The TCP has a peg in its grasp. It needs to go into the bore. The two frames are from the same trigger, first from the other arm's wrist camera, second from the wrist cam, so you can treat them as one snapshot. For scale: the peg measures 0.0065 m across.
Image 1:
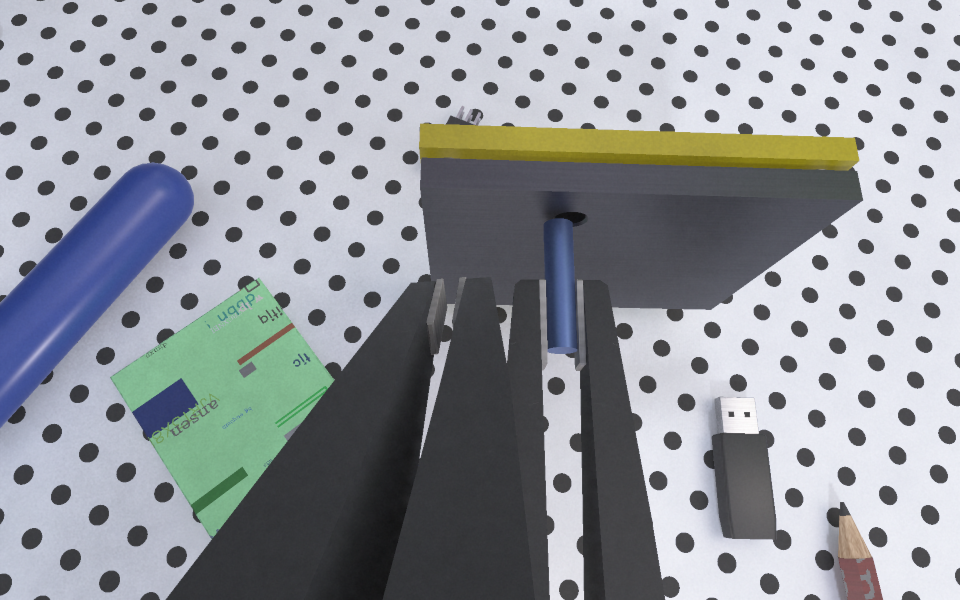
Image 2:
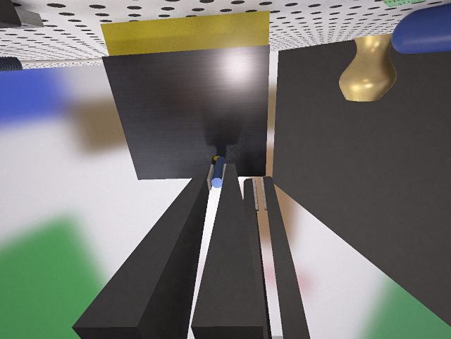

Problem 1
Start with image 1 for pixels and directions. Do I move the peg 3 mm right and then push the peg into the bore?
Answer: Yes. It's already straight, so go ahead.
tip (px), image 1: (557, 224)
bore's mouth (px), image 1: (570, 219)
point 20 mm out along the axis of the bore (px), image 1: (573, 304)
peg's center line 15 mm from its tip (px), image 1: (559, 288)
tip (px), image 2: (221, 161)
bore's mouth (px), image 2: (217, 160)
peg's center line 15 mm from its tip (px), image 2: (219, 171)
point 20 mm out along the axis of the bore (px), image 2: (214, 175)
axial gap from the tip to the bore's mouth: 1 mm
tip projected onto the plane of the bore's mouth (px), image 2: (221, 160)
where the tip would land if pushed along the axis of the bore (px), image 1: (557, 219)

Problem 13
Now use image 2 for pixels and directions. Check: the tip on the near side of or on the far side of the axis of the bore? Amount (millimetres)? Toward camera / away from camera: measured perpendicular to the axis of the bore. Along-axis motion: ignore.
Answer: near side, 1 mm

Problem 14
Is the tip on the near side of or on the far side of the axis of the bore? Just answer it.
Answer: near side
